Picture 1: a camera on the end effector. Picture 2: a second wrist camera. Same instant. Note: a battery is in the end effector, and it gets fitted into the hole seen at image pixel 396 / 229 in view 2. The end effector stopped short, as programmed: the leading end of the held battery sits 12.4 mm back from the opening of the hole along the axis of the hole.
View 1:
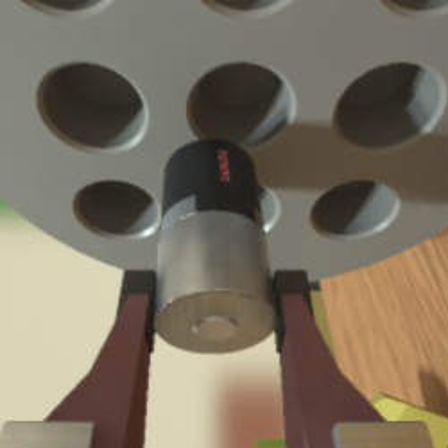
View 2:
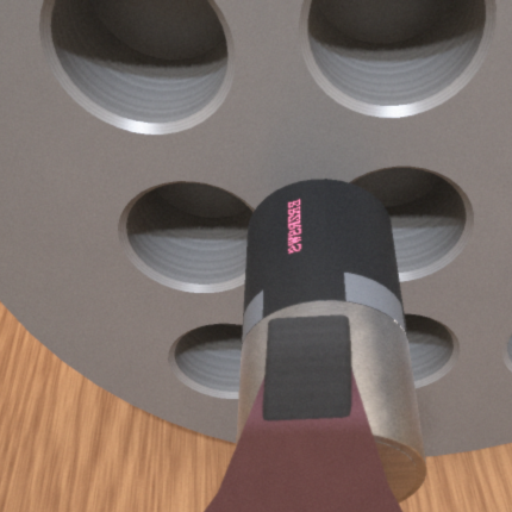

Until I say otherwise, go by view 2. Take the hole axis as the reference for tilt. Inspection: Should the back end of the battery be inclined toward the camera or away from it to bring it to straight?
The back end should be inclined 2.0° toward the camera.

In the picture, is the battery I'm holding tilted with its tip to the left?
Yes

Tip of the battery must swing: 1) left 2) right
2

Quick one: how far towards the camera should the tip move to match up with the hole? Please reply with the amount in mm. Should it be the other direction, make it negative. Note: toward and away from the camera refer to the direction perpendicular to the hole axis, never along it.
-11

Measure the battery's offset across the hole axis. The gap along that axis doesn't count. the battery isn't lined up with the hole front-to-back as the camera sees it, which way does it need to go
back, away from the camera
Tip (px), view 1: [210, 175]
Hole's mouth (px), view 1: [241, 112]
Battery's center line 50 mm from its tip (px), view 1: [214, 291]
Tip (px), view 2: [319, 234]
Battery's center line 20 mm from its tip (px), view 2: [322, 300]
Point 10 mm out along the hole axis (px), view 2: [399, 256]
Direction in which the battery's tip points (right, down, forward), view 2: [-0.03, -0.76, 0.65]
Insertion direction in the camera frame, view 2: [0.00, -0.74, 0.68]
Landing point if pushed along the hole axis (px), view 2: [319, 199]
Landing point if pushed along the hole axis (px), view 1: [210, 153]
